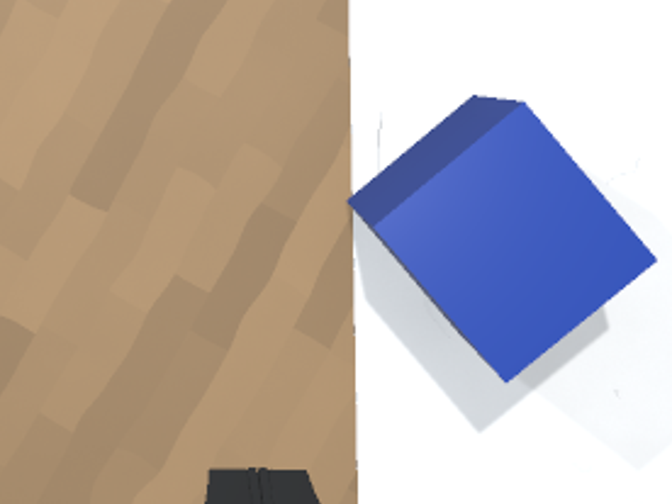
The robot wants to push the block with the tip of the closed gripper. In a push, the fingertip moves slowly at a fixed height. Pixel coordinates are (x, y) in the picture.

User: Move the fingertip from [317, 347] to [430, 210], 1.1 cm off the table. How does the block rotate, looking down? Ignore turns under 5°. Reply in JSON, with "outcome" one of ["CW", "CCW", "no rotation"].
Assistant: {"outcome": "CW"}
